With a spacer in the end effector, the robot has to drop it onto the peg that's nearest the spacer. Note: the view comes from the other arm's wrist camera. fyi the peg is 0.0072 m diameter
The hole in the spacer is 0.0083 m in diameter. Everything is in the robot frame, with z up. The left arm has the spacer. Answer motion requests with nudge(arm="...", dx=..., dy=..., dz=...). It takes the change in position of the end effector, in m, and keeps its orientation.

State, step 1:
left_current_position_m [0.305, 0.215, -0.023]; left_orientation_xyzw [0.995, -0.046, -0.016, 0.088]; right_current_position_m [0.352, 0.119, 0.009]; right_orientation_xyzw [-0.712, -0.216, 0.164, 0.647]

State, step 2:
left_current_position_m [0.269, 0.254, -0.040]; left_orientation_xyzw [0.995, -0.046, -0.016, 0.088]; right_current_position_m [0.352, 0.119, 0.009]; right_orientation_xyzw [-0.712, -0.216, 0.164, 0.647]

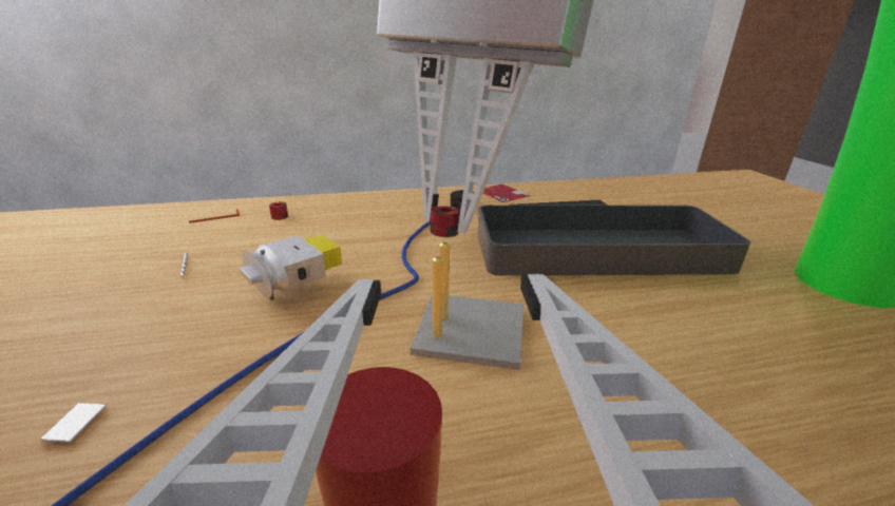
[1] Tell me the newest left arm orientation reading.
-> [0.995, -0.046, -0.016, 0.088]

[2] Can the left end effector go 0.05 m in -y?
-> nudge(arm="left", dx=0.000, dy=-0.050, dz=0.000)
